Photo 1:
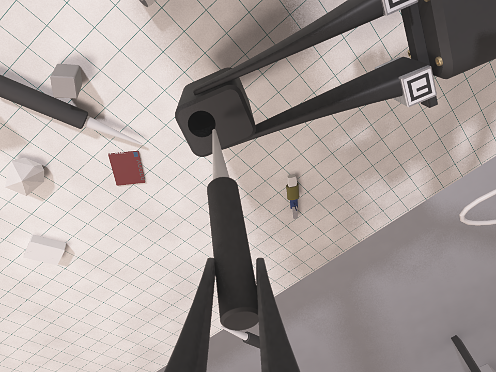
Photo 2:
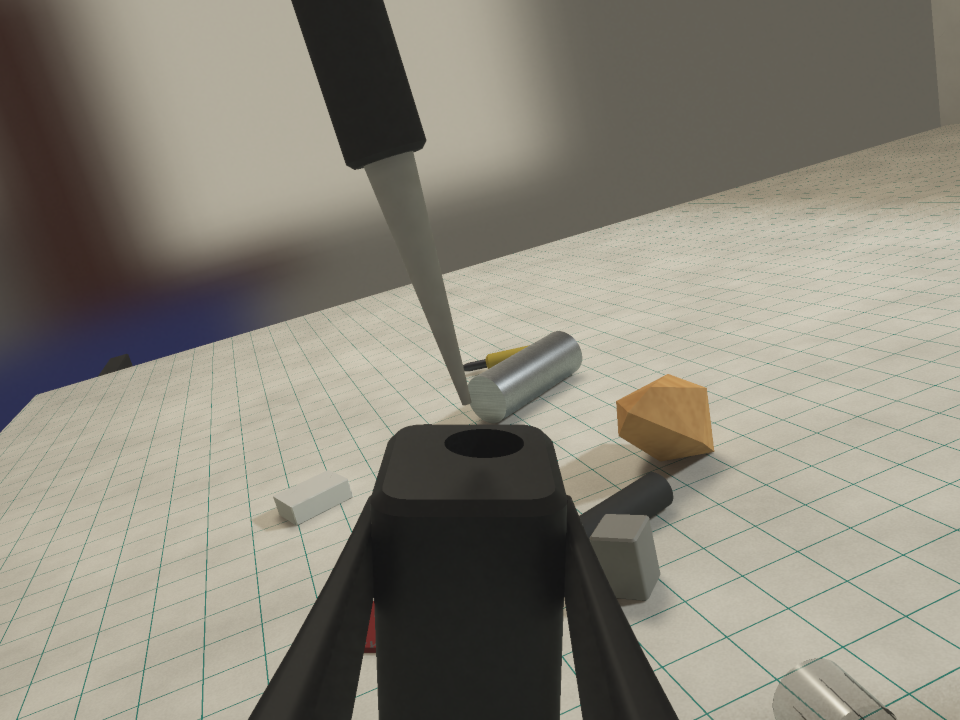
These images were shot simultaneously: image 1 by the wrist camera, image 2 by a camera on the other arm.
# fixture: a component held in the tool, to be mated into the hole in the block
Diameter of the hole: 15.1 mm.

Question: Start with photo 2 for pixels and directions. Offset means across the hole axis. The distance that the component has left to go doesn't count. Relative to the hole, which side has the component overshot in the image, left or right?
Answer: Left
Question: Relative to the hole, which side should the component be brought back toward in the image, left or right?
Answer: Right
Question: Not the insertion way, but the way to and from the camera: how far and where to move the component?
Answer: 6.2 mm farther from the camera
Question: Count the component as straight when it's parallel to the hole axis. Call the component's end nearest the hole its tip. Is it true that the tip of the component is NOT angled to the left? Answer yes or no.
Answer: yes
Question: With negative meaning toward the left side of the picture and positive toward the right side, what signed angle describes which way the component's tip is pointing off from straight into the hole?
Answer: +17°
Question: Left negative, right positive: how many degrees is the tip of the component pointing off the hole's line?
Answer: 17°
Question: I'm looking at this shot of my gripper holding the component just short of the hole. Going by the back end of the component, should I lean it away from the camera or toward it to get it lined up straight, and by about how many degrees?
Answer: Toward the camera, 2°
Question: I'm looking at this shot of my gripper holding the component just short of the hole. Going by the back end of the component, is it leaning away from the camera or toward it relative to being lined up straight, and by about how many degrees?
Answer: Away from the camera, 2°
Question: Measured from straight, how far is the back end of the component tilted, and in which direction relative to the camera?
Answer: 2°, away from the camera
